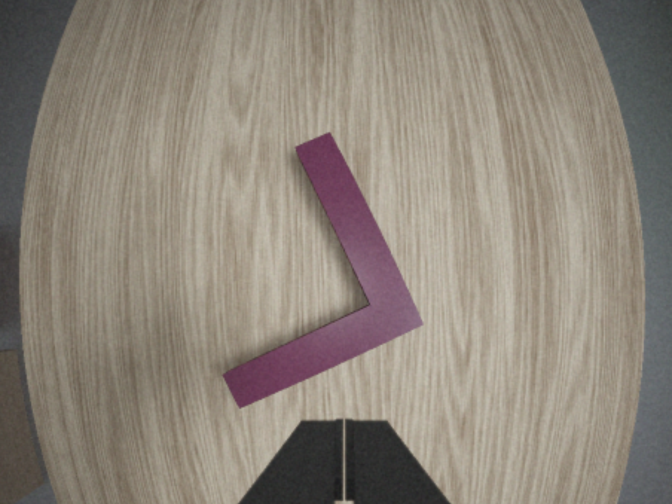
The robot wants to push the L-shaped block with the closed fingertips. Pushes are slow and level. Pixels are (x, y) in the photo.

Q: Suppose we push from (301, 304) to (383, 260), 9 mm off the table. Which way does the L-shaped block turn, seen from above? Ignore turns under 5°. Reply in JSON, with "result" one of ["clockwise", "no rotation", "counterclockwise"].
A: {"result": "no rotation"}
